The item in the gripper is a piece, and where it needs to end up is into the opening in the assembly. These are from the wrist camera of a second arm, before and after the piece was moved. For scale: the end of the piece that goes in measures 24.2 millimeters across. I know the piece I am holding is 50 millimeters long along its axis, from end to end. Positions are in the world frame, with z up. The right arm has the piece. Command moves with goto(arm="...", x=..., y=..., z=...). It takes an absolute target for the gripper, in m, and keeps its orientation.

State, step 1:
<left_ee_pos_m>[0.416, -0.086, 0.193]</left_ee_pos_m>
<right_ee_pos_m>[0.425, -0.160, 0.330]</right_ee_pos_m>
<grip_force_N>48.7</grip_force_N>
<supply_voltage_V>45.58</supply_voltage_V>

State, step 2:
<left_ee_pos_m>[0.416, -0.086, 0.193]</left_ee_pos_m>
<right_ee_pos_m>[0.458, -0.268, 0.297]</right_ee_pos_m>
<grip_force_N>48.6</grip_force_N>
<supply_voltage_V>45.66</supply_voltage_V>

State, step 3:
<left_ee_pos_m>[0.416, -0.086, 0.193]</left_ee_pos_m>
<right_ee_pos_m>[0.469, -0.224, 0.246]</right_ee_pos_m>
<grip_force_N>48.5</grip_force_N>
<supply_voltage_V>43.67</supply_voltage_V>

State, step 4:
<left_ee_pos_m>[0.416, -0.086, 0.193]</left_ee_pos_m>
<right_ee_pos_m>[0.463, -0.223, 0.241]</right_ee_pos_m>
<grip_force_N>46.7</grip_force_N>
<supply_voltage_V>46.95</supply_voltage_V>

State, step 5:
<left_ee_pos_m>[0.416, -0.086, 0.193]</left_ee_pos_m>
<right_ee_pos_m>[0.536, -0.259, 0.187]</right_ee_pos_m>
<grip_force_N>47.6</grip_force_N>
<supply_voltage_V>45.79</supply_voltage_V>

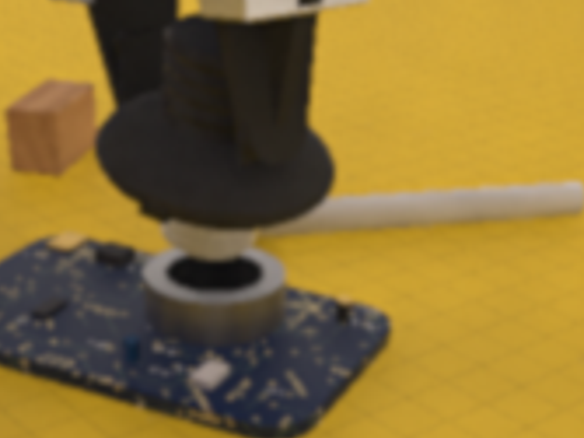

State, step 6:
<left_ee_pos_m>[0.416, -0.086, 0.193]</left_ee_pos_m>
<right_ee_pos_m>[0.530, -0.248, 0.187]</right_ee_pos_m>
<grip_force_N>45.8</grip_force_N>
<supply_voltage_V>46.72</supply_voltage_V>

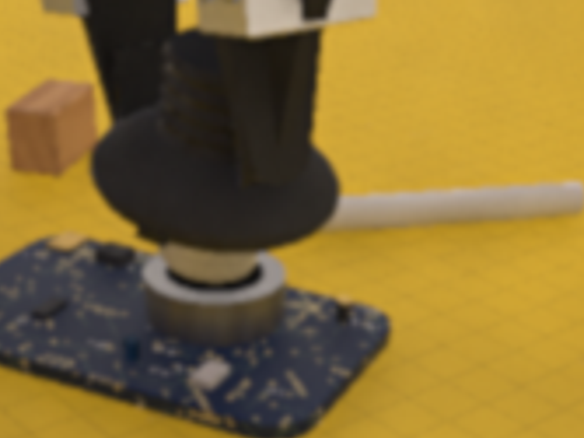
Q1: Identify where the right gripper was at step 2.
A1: [0.458, -0.268, 0.297]
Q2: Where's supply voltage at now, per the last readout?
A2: 46.72 V
